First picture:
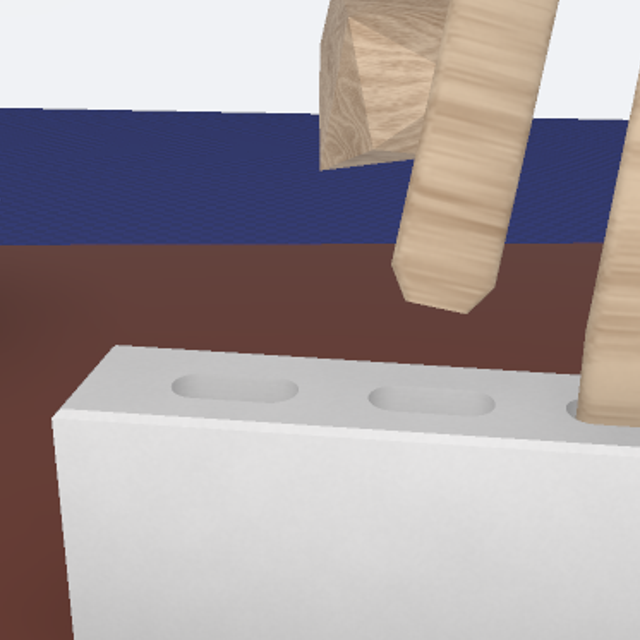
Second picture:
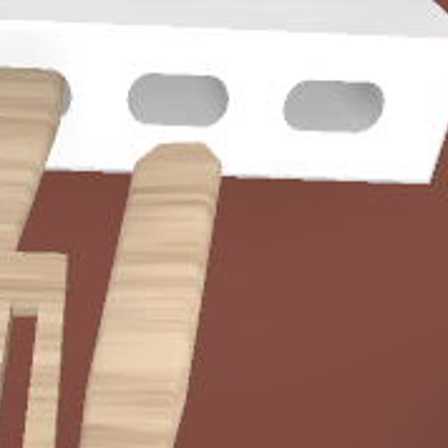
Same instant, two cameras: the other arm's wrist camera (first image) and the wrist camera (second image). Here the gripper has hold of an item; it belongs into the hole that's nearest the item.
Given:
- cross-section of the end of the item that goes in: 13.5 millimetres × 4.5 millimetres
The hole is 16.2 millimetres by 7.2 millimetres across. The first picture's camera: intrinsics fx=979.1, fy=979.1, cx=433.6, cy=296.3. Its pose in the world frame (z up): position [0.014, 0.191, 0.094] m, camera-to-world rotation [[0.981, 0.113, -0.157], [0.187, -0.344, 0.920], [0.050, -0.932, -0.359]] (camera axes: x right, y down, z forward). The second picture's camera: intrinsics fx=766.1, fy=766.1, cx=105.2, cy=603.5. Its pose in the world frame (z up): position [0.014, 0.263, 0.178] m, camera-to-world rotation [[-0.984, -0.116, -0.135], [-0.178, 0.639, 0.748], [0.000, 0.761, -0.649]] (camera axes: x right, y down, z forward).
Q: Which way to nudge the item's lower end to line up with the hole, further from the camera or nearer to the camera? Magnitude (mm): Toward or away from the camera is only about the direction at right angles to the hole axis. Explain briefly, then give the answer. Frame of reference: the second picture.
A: The second picture: leading end at (181,150), hole at (177,100)
The first picture: leading end at (436,307), hole at (431,400)
Let g be the gap along the axis, d the offset away from the second picture's camera, and s the offset to the right in the second picture
s ≈ -0.8 mm
In the second picture it looks 6.4 mm out along the axis: 0.29 g + 0.96 d + 0.01 s = 6.4
In the first picture it looks 11.7 mm out along the axis: 0.89 g + 0.44 d - 0.13 s = 11.7
Solving: g = 11.4 mm, d = 3.2 mm
Answer: nearer, 3.2 mm
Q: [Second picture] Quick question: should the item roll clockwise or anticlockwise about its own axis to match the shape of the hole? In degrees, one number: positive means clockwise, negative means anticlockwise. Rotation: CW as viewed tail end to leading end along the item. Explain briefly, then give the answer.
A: Across its leading end, its midline runs from (155,151) to (207,149)
Matched to the hole, that would run from (155,147) to (207,153)
So it's rolled about 11° anticlockwise
Answer: +11
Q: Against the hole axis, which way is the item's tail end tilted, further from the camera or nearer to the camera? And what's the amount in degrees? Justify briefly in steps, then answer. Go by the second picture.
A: Leading end at (181,150)
50 mm back along its center line: (130,422)
If it were straight, that would be at (210,319)
The difference has a component of 98.8 px further from the camera
At about 7.18 px/mm, that's 98.8 / 7.18 = 13.8 mm
Its tail end leans asin(13.8 / 50) = 16° that way, so its leading end points nearer to the camera
Answer: further, 16°
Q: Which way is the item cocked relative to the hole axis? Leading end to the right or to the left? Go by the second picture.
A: right
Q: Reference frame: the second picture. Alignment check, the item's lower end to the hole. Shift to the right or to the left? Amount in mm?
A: right, 0.8 mm
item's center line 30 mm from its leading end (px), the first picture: (488,73)
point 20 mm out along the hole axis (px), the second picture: (186,147)
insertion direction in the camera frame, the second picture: [0.00, -0.76, 0.65]
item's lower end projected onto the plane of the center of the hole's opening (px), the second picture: (176,124)
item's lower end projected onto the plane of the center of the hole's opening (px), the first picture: (431,388)
